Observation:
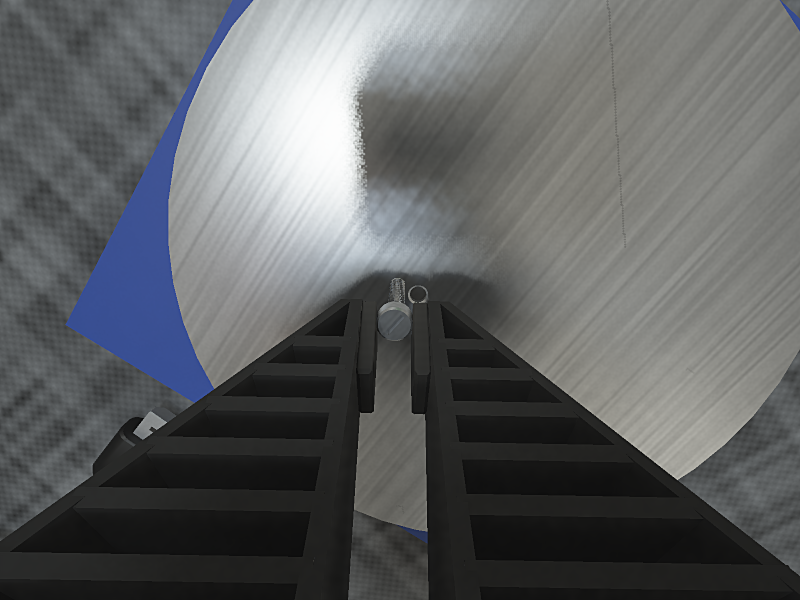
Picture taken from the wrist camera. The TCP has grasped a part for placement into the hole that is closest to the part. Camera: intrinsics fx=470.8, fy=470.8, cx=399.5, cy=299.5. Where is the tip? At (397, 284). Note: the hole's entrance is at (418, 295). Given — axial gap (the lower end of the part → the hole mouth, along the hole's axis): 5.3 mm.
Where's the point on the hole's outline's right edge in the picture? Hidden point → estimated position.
(426, 295)

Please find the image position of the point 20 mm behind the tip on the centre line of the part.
(394, 324)

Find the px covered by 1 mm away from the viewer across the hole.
4.6

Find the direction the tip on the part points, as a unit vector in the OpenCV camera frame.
[0.02, -0.34, 0.94]

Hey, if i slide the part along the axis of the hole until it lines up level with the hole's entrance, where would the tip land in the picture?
(398, 277)

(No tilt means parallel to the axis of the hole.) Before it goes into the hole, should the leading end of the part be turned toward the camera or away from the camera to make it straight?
away

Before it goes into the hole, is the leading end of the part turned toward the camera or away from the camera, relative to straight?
toward

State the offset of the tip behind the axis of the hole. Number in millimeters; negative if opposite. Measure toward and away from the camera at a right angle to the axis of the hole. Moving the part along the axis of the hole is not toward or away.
-3.4

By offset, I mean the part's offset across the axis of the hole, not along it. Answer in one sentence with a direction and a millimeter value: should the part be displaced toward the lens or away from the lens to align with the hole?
It should be displaced 3.4 mm away from the lens.
